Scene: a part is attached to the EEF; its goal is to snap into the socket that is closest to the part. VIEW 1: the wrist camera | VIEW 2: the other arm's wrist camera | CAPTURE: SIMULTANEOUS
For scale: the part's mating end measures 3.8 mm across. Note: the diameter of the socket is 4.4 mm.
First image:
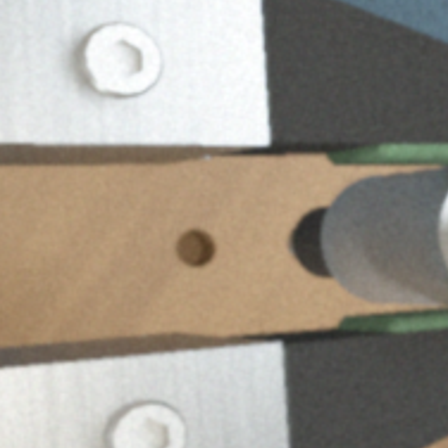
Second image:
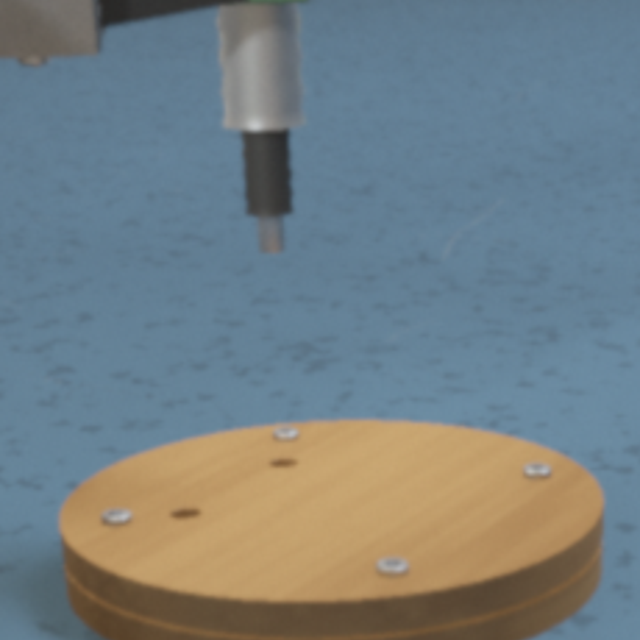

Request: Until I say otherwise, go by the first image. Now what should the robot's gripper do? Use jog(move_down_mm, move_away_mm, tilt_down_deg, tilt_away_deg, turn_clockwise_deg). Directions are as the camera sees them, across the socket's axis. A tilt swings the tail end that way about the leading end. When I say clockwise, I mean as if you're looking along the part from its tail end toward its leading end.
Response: jog(0.0, 0.0, 0, 0, 0)
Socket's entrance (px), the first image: (196, 248)
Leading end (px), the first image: (305, 243)
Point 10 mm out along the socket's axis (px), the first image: (226, 246)
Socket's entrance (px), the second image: (283, 462)
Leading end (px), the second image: (271, 250)
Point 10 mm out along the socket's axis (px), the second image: (280, 398)
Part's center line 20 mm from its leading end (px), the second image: (264, 107)
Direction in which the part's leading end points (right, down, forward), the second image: [0.02, 0.92, 0.39]
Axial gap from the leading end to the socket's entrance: 32.1 mm
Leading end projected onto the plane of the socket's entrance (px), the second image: (283, 462)
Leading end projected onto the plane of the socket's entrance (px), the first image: (196, 248)
